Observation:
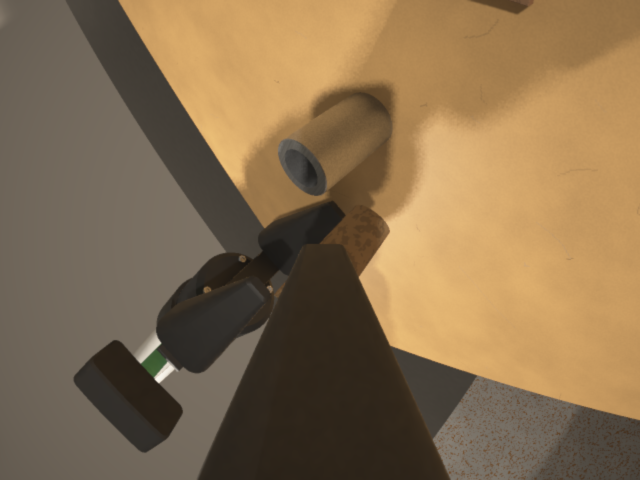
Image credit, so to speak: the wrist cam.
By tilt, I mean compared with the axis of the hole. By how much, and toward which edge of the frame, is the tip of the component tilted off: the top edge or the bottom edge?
7.5° toward the top edge
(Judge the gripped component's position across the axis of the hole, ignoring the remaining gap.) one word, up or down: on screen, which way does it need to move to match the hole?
up
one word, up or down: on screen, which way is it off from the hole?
down
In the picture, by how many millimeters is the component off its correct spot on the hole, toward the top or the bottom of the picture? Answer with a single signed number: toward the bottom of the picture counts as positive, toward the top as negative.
+29 mm
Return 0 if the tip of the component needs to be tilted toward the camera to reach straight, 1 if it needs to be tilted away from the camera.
1
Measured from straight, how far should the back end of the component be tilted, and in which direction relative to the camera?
10.1°, toward the camera
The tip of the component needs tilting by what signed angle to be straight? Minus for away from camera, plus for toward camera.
-10.1°
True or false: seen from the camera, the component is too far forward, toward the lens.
True
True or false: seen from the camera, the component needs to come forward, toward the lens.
False
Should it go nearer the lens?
No
